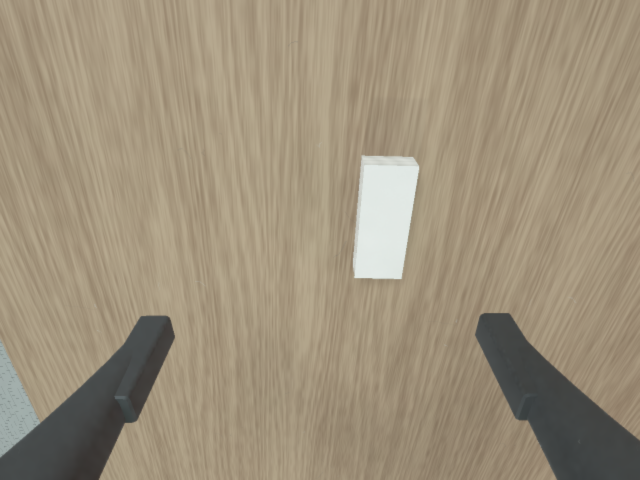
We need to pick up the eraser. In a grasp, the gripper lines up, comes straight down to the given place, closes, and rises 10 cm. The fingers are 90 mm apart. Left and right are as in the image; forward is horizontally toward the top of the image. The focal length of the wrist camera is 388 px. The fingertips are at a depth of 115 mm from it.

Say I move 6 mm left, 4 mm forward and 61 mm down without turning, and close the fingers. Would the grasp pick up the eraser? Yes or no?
Yes

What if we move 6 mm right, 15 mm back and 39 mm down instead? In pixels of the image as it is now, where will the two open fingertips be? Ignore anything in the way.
[226, 288] and [449, 286]

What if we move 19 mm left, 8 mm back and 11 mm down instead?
[130, 323] and [402, 320]
